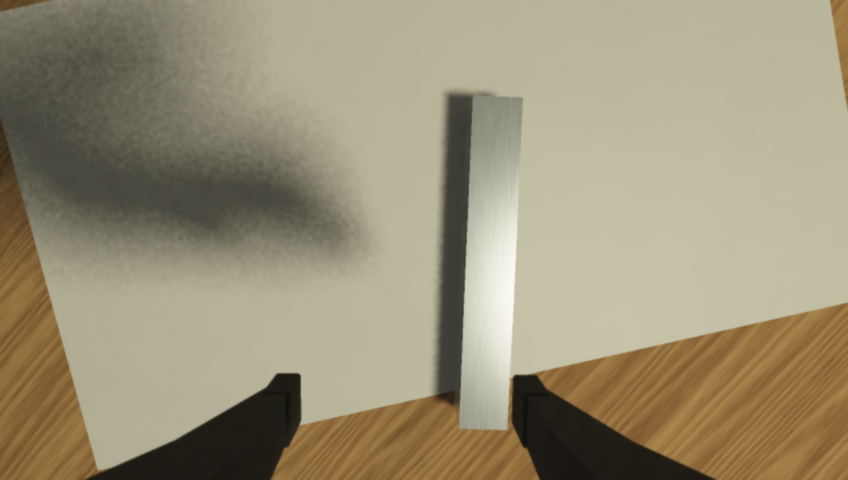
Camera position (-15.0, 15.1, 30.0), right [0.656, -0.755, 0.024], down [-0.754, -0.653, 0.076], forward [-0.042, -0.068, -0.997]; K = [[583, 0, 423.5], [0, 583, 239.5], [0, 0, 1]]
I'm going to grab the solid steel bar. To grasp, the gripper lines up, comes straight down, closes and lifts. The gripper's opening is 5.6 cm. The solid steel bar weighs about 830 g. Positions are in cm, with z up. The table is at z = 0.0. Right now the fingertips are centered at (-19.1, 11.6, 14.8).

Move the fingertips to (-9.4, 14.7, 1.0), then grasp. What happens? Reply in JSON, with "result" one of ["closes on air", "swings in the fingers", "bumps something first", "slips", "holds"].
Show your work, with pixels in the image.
Open fingertips: (433, 113) and (547, 115)
Their height above the table: 1.0 cm
Way in: clear.
The fingers overlap it by 1.9 cm from their tips.
Width at the pads: 2.2 cm
Once gripped, the pads press on it head-on.
Weight: about 830 g
Center of mass: (486, 262), 7.3 cm horizontally from the middle of where it's gripped
That's more twist than the pads can resist.
Answer: {"result": "swings in the fingers"}

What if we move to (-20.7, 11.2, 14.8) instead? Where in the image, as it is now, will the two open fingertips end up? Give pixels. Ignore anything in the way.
(274, 451) and (483, 452)

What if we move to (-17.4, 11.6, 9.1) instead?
(361, 307) and (515, 309)

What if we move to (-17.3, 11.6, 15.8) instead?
(341, 357) and (566, 358)

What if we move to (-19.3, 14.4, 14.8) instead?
(214, 335) and (427, 337)

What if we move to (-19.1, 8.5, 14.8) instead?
(389, 472) and (596, 472)

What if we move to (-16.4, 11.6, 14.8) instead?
(368, 321) and (579, 323)

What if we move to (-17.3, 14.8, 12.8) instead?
(270, 260) and (459, 262)

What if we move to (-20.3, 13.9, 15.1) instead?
(202, 381) and (418, 382)
